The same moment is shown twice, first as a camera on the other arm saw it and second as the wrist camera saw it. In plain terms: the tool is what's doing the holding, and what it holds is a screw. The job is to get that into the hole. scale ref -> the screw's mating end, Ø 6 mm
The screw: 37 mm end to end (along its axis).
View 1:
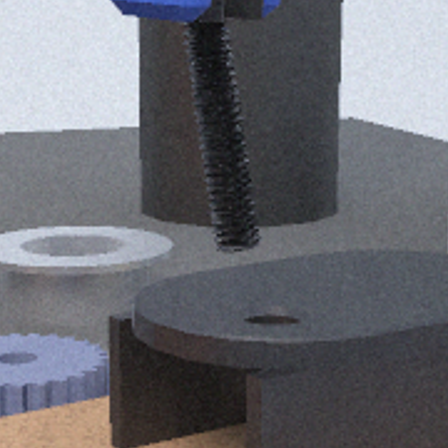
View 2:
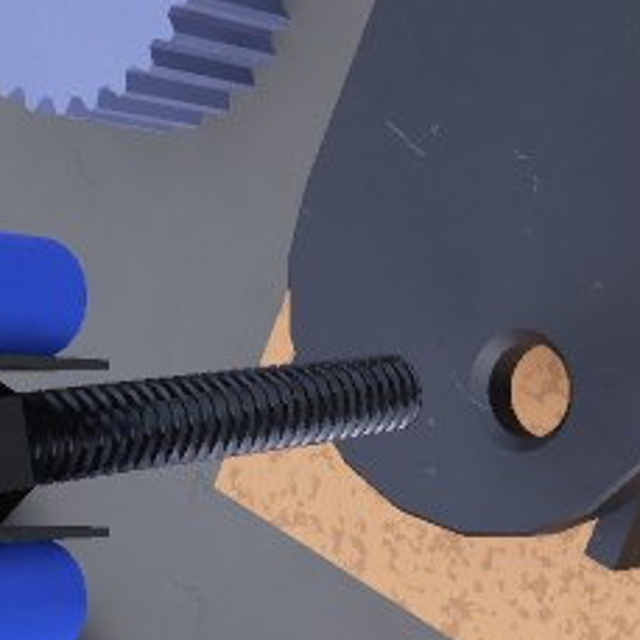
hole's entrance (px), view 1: (272, 315)
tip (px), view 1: (238, 246)
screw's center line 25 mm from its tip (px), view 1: (208, 50)
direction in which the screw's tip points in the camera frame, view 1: [0.17, 0.95, 0.25]
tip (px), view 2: (394, 392)
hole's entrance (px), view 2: (520, 390)
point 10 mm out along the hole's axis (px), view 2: (435, 388)
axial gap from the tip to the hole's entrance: 9 mm
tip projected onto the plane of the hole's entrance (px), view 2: (468, 393)
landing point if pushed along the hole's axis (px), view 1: (237, 310)
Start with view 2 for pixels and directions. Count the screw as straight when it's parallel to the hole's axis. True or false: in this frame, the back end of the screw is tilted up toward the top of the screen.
False
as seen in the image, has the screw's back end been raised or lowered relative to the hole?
it's been lowered.
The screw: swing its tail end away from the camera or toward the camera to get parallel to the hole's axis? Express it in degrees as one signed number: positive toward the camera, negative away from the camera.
6
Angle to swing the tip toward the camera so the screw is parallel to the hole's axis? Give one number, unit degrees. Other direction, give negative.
-6
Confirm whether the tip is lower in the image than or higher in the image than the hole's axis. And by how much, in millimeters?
0 mm
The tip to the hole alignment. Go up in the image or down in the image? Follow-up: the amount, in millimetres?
0 mm
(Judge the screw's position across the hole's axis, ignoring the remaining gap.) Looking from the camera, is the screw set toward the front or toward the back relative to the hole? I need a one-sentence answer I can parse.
It is set toward the back.
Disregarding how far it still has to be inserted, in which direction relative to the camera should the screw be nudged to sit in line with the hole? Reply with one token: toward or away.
toward
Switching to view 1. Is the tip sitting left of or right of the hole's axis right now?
left
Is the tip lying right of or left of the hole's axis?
left
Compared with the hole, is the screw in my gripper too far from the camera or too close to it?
It's too far from the camera.
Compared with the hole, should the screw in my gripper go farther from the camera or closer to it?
It should go closer to the camera.
